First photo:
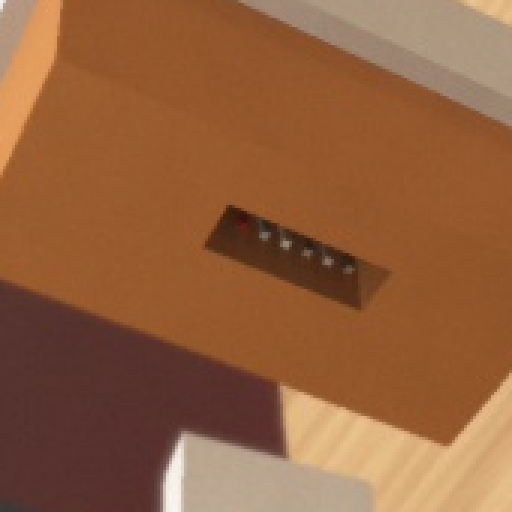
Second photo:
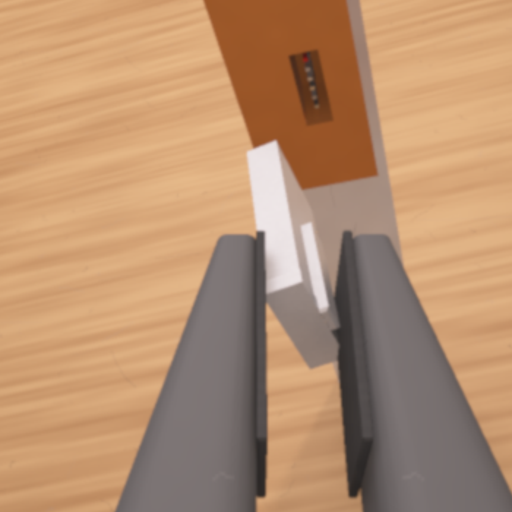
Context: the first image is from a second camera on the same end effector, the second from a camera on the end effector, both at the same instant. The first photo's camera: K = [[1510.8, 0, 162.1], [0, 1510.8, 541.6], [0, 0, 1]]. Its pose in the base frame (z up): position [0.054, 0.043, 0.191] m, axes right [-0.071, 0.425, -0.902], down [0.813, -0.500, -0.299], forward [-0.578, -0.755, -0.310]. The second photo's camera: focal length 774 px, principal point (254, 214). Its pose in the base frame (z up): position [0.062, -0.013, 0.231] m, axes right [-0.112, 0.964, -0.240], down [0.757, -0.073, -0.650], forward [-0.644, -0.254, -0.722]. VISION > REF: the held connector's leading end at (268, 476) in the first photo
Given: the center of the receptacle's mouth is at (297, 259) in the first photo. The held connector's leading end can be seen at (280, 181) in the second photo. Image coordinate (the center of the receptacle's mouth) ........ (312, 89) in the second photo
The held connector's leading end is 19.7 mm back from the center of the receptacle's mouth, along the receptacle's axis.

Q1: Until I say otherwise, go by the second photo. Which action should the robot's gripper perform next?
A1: Tilt the held connector's tail end 4° left and 4° to the far side, pivoting on its tip. Roll it 9° clockwise, as seen from its tail end. Move the held connector 6.2 mm right and 0.6 mm to the near side. Then slide it straight in.
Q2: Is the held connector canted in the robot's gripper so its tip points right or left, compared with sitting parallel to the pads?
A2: Left
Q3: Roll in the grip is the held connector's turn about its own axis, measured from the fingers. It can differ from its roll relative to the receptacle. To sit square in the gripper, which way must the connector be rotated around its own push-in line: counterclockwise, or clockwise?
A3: It must be rotated clockwise, by 23 degrees.
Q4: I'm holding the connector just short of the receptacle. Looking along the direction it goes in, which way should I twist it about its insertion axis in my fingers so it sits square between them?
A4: Clockwise
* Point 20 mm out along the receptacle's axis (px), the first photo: (311, 425)
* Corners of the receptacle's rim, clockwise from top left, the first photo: (228, 203), (392, 271), (362, 312), (201, 247)
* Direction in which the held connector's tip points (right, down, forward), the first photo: [0.03, -0.66, 0.75]
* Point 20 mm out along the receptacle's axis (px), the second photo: (322, 175)
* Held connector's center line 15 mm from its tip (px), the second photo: (293, 253)
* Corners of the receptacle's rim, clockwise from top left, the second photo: (288, 55), (317, 49), (333, 120), (306, 126)
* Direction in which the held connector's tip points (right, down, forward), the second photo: [-0.09, -0.68, 0.73]
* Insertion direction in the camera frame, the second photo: [-0.03, -0.74, 0.67]
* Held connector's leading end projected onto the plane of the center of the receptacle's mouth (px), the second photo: (274, 96)
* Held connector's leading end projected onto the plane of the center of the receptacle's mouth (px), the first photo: (259, 313)
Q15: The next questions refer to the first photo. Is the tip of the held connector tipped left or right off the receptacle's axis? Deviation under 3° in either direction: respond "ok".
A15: ok
